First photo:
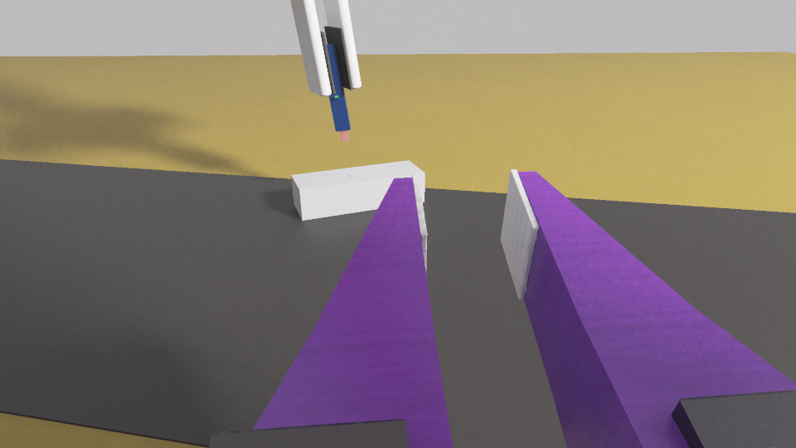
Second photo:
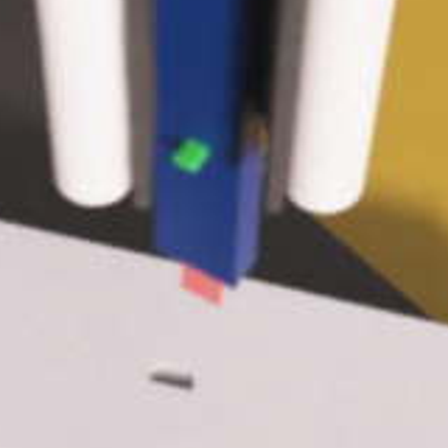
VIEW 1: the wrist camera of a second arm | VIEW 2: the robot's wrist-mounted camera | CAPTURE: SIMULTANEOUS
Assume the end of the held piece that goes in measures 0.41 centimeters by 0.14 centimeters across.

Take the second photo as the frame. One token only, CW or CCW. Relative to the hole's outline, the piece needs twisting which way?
CCW
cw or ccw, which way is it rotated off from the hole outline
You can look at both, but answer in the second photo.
cw
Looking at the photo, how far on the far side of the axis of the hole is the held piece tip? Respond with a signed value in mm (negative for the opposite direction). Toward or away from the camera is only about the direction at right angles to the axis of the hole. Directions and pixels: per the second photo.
-1.2
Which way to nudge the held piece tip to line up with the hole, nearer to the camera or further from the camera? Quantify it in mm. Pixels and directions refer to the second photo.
1.2 mm further
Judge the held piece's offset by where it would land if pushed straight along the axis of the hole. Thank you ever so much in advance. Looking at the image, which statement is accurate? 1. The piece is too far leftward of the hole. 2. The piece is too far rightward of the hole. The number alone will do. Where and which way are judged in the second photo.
2
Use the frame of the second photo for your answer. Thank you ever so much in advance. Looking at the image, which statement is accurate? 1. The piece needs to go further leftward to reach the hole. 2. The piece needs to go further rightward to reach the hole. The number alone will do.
1
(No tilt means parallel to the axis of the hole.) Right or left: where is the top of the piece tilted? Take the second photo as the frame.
left
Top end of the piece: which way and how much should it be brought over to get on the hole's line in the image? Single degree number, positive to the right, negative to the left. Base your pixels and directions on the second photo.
7°
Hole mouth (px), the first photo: [345, 175]
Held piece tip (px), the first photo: [345, 141]
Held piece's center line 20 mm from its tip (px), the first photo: [338, 104]
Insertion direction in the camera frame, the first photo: [0.00, 0.91, 0.42]
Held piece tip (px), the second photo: [204, 292]
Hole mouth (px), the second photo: [172, 376]
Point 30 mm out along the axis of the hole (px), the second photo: [217, 220]
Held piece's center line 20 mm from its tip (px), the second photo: [207, 164]
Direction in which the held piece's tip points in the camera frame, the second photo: [-0.02, 0.55, 0.84]
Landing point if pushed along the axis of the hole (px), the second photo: [175, 388]
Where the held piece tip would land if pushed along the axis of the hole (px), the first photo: [347, 176]
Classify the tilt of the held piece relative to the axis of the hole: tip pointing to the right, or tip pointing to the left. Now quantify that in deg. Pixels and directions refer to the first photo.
7 degrees right
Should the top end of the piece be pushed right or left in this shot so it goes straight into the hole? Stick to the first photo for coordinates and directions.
Right.
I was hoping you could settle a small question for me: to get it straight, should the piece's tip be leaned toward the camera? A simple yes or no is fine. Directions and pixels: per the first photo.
Yes
